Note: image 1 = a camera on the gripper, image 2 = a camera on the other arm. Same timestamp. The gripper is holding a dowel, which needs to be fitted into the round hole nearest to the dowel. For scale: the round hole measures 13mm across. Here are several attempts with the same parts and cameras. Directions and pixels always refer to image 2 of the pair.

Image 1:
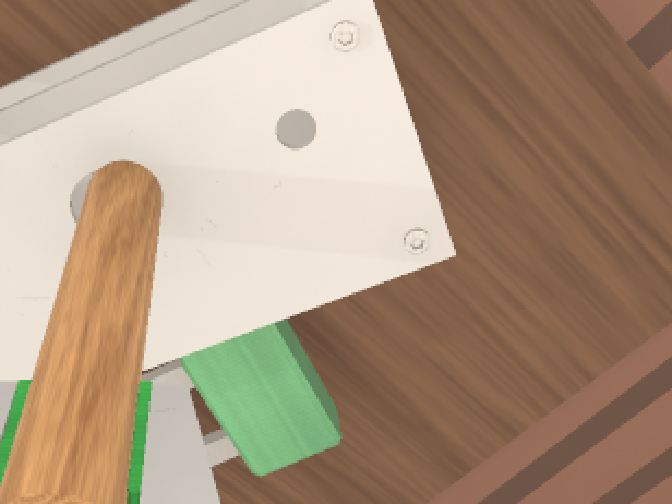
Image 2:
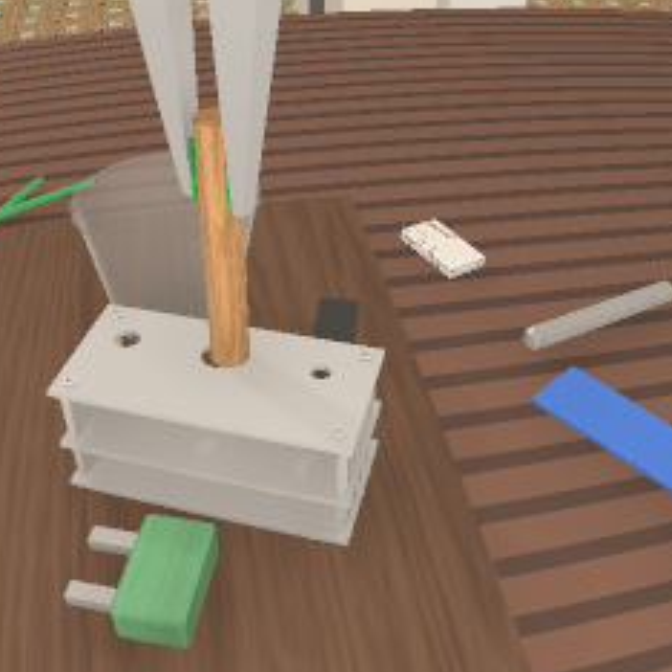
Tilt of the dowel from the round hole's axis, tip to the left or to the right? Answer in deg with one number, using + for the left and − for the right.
0
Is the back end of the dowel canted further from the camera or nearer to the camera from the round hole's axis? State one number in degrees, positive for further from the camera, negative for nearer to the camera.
0
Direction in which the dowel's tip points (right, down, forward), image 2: [0.00, 0.77, 0.63]
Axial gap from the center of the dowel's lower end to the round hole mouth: 0.1 mm

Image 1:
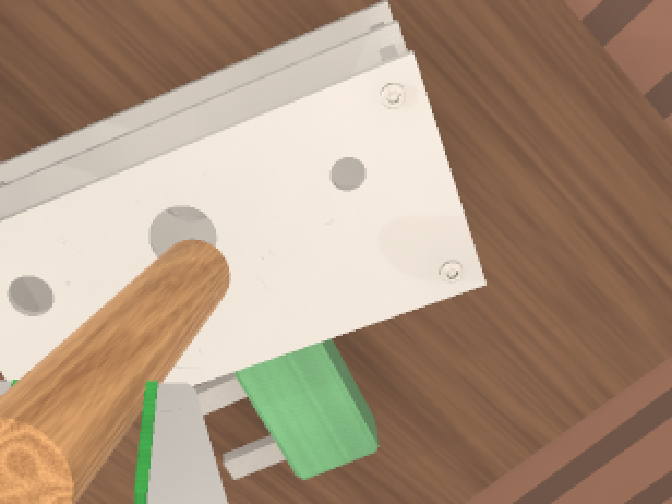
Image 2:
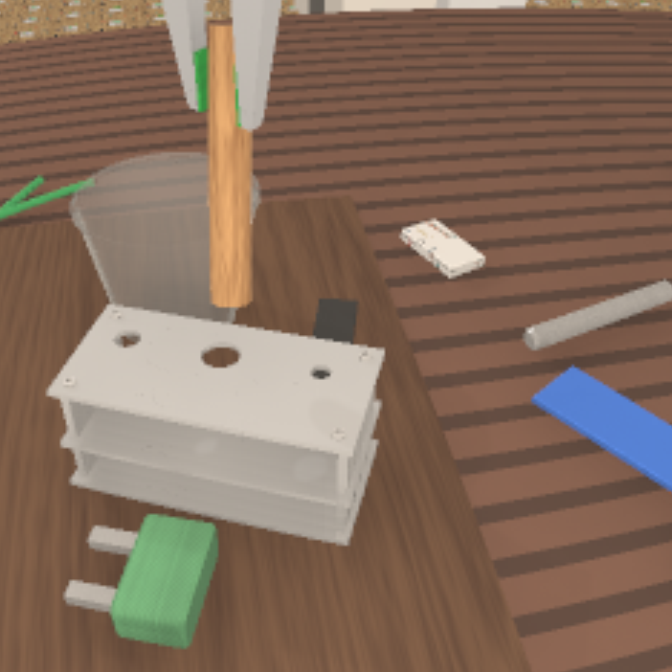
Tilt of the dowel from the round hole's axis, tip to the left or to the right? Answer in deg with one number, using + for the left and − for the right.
3
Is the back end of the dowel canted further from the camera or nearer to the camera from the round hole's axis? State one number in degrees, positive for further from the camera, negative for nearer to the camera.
15
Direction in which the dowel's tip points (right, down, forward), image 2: [-0.02, 0.91, 0.41]
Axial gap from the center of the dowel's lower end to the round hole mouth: 21.7 mm

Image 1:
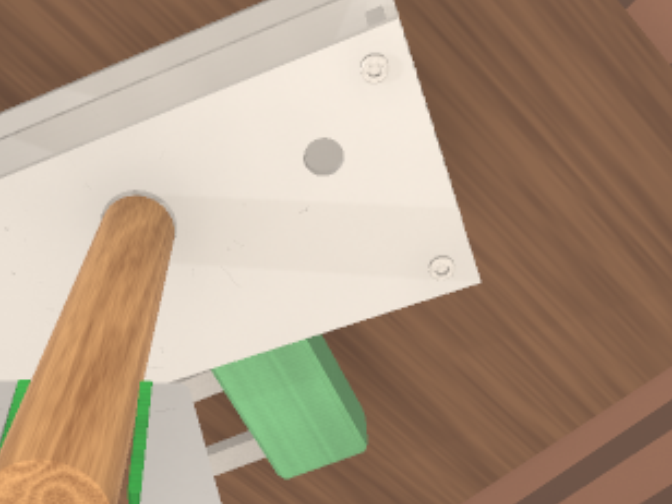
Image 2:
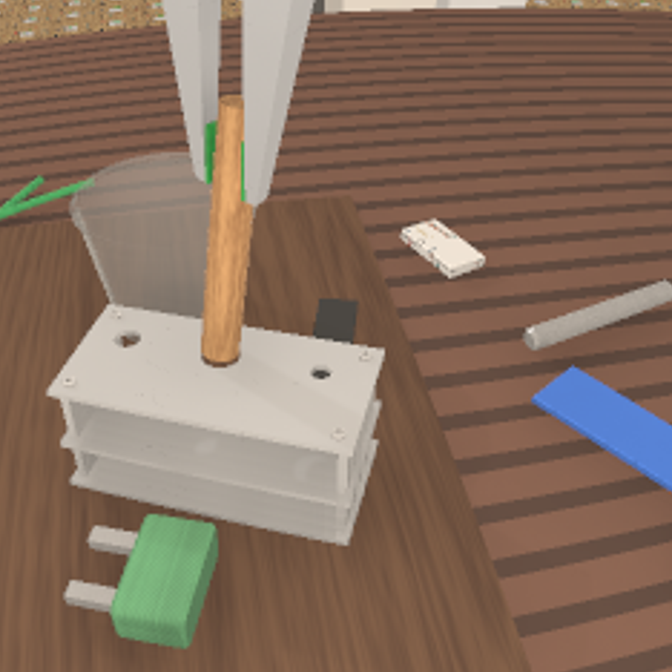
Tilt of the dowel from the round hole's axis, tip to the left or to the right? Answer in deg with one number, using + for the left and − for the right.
7
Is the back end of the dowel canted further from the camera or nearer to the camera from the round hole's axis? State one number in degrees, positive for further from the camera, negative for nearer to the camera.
5
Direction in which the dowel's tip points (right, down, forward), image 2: [-0.11, 0.82, 0.56]
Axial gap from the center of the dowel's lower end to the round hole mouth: 1.9 mm

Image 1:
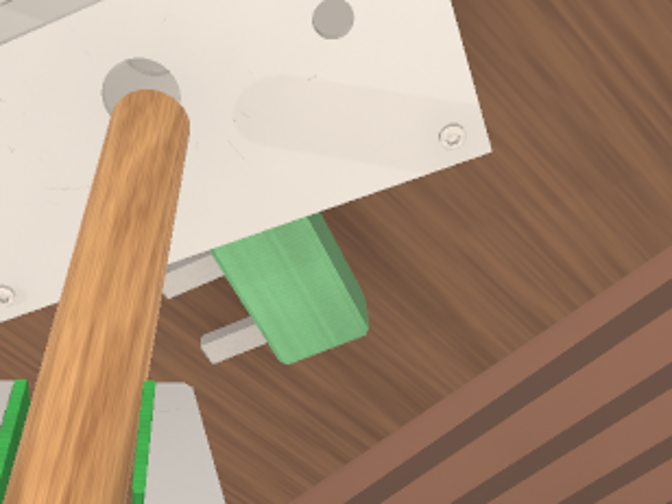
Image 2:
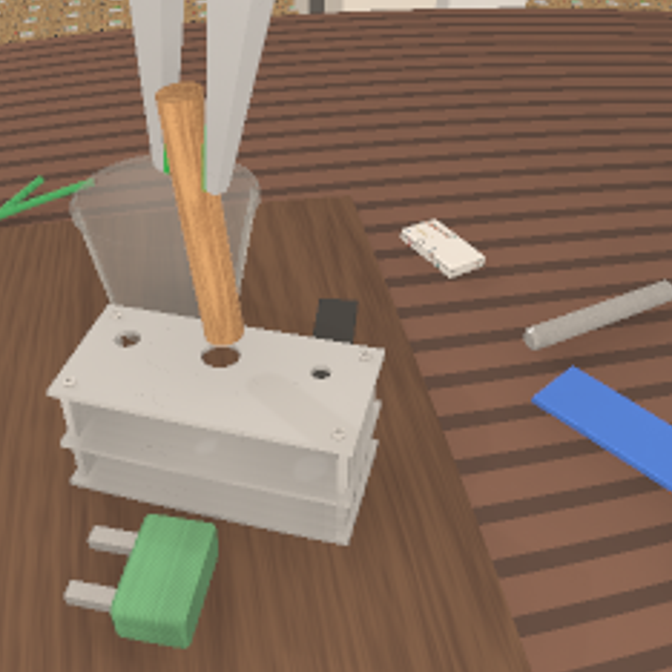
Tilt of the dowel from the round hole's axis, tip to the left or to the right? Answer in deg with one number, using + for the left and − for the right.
-5
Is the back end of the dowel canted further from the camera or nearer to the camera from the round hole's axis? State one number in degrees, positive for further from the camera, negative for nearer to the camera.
-2
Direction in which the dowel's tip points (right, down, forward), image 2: [0.09, 0.74, 0.67]
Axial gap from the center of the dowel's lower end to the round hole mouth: 10.3 mm

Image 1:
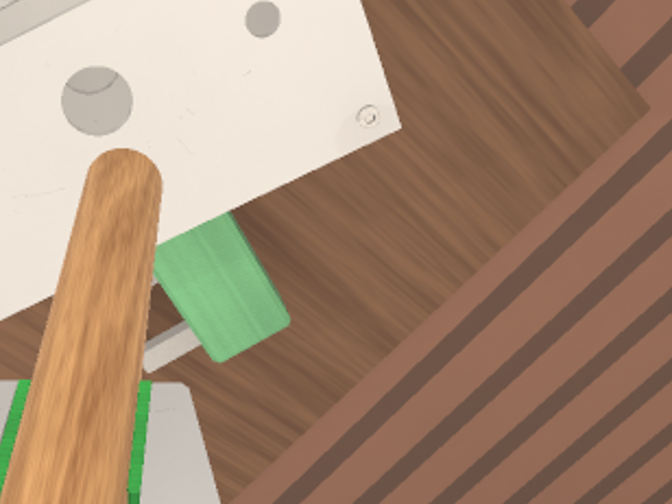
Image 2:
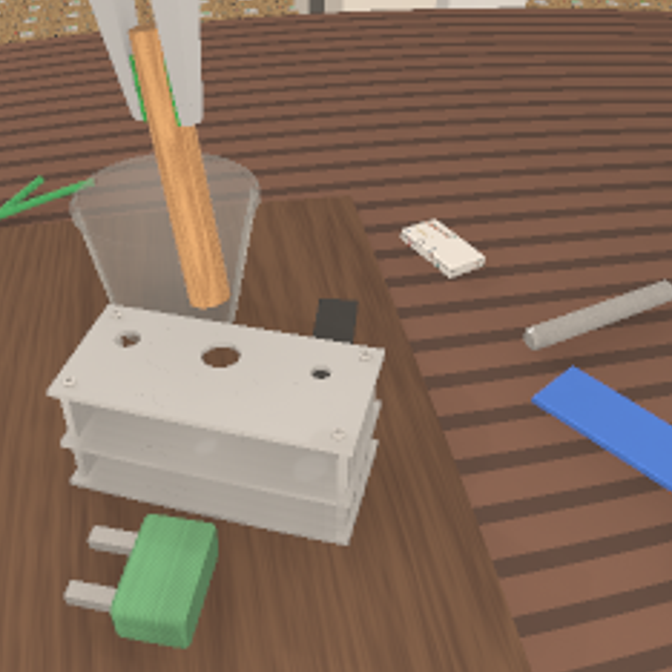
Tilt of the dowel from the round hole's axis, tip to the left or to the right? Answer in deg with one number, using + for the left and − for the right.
-7
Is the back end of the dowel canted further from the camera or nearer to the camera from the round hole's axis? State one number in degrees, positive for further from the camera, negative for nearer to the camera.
7
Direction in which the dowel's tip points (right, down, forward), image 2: [0.14, 0.83, 0.54]
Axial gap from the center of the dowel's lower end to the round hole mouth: 26.5 mm
